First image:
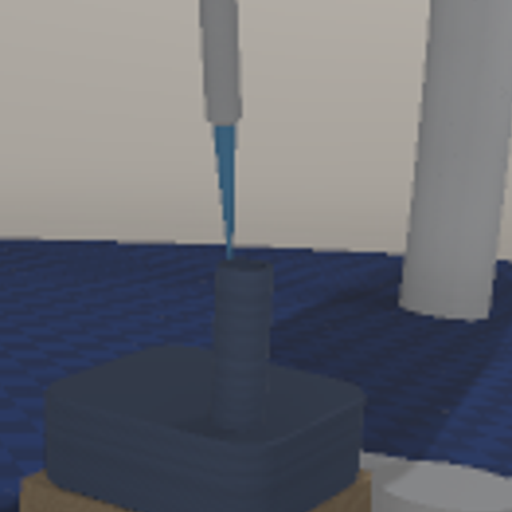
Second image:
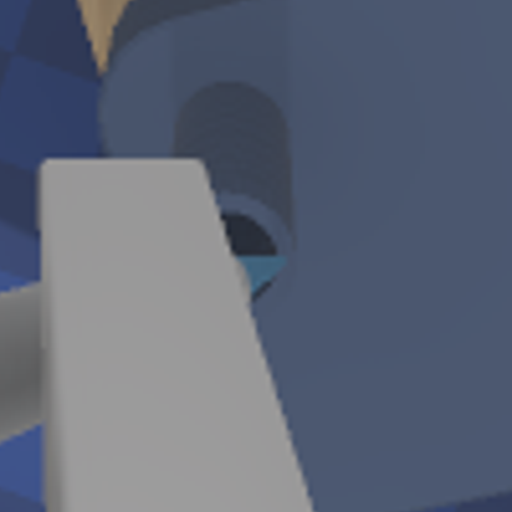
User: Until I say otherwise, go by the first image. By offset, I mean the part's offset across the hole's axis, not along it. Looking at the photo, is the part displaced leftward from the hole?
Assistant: Yes
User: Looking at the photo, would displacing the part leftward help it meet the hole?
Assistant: No
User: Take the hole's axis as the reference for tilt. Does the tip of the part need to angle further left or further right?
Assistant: Further left
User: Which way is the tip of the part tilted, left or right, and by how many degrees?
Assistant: Right, 5 degrees
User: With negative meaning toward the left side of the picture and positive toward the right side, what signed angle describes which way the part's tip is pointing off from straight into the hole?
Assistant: +5°
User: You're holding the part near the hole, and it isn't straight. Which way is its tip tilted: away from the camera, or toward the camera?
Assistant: away
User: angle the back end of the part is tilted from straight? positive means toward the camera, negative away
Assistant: +19°
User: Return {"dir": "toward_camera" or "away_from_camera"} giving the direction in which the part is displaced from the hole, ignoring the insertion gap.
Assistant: {"dir": "away_from_camera"}
